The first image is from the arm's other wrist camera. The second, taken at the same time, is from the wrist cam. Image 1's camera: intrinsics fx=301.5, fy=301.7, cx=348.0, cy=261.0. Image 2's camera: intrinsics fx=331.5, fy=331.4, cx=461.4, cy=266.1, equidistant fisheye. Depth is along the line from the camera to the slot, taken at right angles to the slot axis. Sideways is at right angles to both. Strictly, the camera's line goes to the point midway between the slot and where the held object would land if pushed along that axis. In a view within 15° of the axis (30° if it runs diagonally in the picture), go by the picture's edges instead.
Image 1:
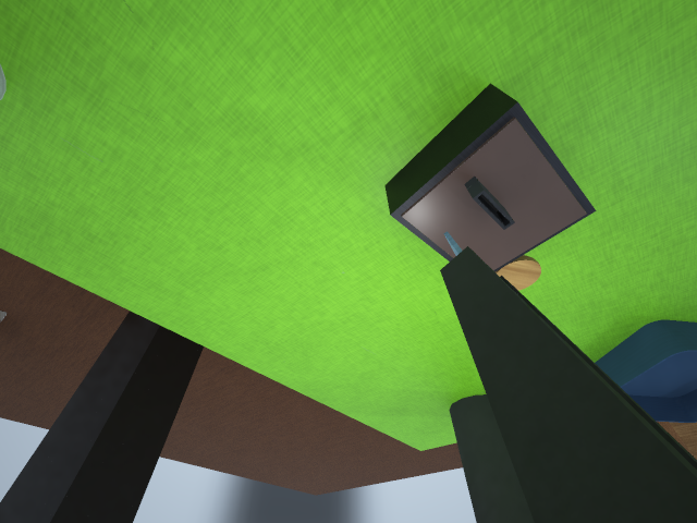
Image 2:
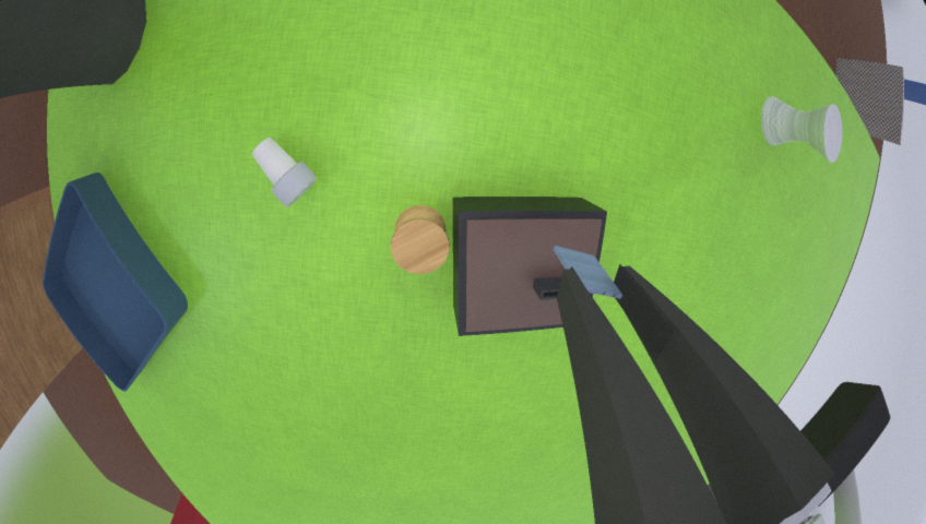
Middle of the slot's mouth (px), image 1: (494, 211)
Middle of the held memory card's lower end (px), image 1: (454, 248)
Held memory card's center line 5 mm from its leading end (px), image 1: (458, 253)
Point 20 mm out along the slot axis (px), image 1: (511, 236)
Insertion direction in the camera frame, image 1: [0.00, -0.67, 0.74]
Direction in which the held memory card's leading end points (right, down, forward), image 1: [-0.11, -0.57, 0.82]
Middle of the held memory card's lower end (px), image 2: (573, 252)
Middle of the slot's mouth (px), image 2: (565, 293)
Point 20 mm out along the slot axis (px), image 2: (580, 313)
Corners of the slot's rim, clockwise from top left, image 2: (544, 292), (585, 289), (585, 294), (543, 297)
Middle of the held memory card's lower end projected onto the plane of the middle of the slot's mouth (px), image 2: (570, 248)
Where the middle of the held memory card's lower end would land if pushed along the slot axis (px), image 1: (452, 243)
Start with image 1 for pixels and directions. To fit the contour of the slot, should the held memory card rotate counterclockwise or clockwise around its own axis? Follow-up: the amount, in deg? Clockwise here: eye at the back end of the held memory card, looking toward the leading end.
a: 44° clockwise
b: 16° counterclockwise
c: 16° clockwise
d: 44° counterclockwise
b
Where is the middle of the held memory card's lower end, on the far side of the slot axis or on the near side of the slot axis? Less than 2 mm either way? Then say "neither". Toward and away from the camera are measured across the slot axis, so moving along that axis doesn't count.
Far side
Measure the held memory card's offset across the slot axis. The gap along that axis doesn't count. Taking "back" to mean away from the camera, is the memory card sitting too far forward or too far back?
too far back
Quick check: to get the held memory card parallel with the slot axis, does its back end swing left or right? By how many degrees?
Left, 10°
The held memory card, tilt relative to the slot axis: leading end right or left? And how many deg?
Left, 10°
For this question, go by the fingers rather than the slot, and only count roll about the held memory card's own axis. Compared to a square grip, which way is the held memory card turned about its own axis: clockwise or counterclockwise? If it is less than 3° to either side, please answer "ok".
Clockwise
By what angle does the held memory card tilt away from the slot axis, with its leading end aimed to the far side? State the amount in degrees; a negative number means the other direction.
3
